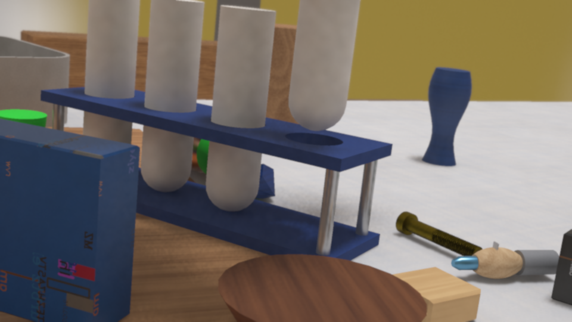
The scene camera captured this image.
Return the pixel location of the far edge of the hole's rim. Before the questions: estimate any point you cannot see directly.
x=314, y=133

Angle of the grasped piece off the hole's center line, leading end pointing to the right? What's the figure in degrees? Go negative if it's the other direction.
-1

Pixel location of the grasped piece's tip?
x=314, y=129

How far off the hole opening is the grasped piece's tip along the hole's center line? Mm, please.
3.8 mm

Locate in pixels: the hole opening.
x=314, y=138

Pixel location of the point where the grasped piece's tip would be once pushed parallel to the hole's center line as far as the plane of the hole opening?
x=312, y=139

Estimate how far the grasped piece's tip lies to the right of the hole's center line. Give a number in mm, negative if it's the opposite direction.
-0.4

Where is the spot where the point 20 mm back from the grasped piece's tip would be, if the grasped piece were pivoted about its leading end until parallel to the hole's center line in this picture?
x=320, y=76

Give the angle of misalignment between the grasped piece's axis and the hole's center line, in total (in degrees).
1

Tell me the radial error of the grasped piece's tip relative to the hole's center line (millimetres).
2.0
